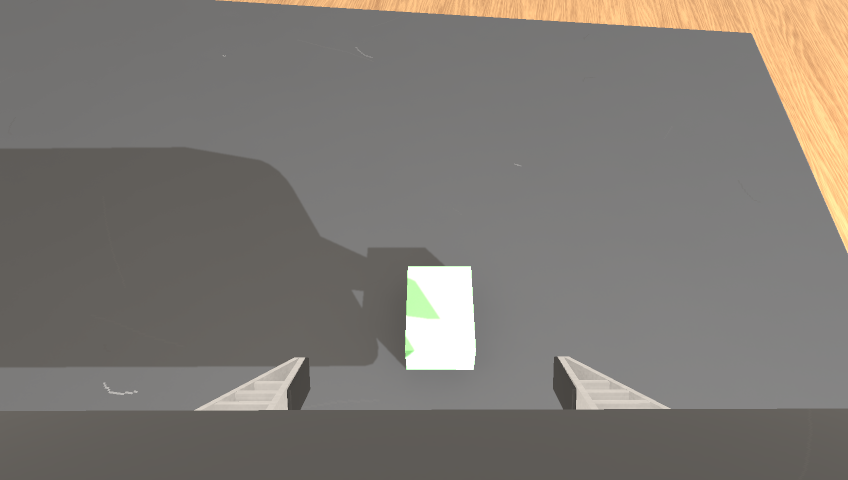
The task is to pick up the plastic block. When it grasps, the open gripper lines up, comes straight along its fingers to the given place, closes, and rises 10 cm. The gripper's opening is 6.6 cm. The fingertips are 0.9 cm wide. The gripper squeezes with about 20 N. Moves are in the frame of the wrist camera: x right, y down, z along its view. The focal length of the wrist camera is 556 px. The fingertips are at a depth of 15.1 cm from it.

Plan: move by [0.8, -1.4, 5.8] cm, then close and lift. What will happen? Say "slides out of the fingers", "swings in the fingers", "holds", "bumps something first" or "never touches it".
holds

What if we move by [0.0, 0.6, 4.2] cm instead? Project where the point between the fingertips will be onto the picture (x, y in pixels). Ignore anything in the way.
[429, 361]

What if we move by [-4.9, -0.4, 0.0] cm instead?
[251, 356]
